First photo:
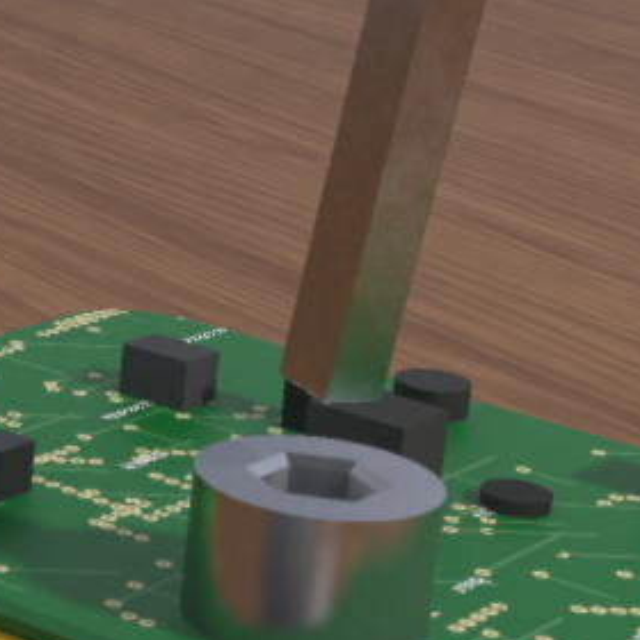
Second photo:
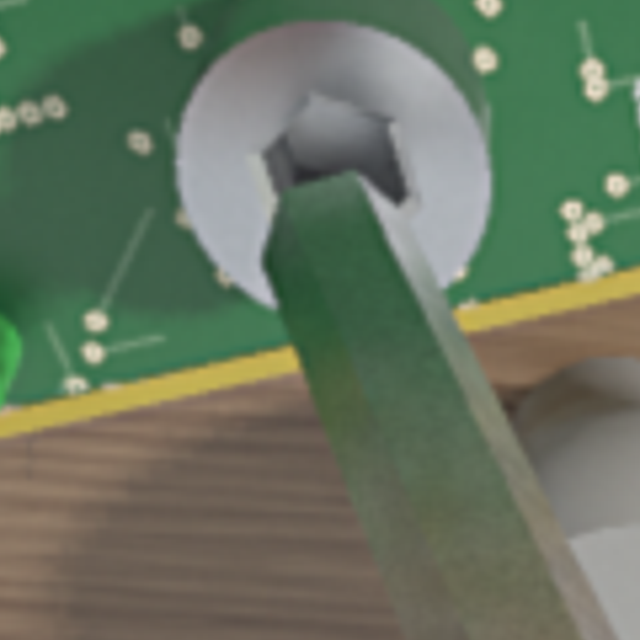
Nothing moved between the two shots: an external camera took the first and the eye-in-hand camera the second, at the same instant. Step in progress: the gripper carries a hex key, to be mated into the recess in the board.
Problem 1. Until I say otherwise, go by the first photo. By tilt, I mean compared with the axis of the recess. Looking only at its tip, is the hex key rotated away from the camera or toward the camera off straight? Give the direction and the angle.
Away from the camera, 16°
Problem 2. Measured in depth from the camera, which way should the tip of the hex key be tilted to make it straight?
Toward the camera
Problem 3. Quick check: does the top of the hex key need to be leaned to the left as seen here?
Yes.
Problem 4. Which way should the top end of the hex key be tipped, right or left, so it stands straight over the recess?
It should be tipped left.
